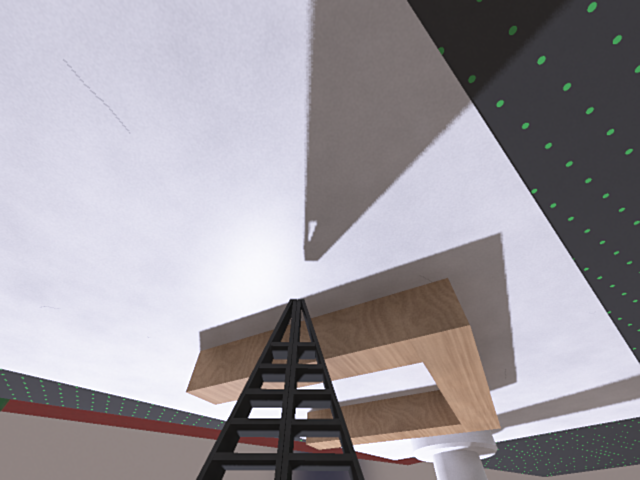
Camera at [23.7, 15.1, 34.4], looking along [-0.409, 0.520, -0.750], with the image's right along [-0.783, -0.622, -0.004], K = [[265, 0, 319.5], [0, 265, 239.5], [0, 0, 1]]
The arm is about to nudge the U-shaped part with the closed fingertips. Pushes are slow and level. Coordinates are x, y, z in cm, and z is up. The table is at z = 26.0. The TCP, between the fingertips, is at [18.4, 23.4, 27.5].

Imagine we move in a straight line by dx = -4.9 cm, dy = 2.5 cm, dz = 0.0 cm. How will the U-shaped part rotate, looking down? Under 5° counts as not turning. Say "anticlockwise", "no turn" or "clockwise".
no turn

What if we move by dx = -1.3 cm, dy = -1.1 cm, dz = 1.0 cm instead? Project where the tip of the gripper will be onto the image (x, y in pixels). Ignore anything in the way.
[337, 324]

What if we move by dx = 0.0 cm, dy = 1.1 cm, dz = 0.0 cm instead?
[284, 314]

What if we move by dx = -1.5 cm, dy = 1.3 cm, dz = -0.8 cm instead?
[307, 312]

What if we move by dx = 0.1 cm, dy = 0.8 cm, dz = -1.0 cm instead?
[288, 293]

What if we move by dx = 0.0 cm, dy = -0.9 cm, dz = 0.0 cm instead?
[309, 294]

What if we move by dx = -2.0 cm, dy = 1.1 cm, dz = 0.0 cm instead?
[318, 329]

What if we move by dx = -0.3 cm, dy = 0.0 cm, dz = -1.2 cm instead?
[303, 284]
